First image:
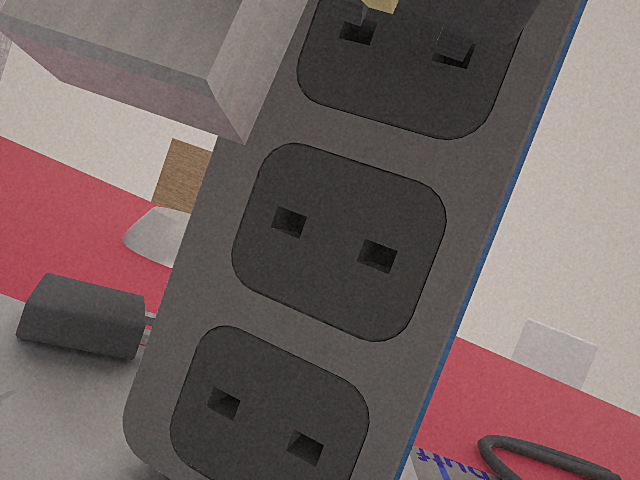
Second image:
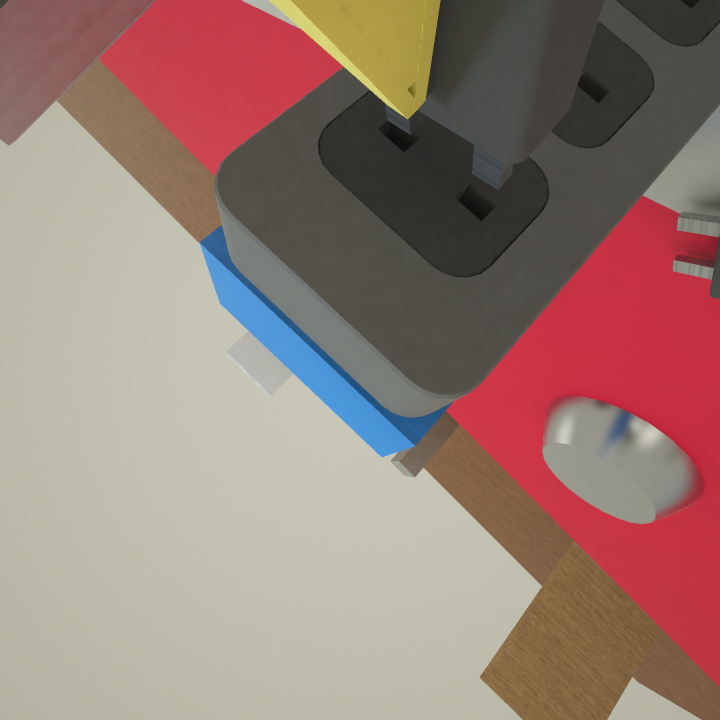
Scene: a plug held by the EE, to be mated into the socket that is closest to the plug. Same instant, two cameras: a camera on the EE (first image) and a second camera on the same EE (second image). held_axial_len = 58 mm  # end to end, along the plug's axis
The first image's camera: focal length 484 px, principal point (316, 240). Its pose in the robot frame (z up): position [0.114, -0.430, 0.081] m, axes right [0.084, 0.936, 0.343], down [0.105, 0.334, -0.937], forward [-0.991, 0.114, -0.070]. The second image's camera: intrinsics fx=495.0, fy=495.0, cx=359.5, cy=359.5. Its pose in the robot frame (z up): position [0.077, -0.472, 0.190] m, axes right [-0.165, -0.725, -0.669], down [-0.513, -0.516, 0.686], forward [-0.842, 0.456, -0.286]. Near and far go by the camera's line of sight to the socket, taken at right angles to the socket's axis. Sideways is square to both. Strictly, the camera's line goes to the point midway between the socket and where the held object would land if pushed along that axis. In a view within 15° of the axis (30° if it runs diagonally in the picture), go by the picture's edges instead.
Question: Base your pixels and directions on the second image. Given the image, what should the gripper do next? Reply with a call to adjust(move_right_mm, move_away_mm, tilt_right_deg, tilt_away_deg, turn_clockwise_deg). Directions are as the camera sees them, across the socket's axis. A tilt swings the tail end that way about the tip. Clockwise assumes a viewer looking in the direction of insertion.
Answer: adjust(-0.2, -0.6, 17, 8, 1)
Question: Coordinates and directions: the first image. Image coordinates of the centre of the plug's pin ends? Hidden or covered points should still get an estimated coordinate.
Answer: (399, 32)
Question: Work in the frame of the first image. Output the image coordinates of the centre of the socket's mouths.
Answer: (404, 41)
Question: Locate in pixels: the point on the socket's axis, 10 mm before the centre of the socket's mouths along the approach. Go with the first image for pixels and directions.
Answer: (397, 19)
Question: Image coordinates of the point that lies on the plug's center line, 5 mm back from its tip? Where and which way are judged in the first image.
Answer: (403, 17)
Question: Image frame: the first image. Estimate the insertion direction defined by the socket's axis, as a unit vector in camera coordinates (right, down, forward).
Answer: [0.31, 0.04, 0.95]
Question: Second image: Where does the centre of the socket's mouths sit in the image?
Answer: (436, 167)
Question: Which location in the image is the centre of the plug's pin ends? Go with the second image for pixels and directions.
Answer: (447, 148)
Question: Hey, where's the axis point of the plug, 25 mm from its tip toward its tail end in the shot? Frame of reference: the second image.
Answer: (446, 41)
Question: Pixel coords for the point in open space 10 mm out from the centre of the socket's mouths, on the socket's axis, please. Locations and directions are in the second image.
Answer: (452, 134)
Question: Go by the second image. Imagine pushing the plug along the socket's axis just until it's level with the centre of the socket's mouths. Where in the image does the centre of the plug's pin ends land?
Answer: (438, 165)
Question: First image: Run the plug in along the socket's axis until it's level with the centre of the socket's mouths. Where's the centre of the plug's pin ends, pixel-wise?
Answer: (403, 43)
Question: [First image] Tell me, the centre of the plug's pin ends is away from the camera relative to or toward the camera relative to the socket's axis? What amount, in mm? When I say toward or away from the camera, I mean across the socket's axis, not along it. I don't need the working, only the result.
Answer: 0 mm
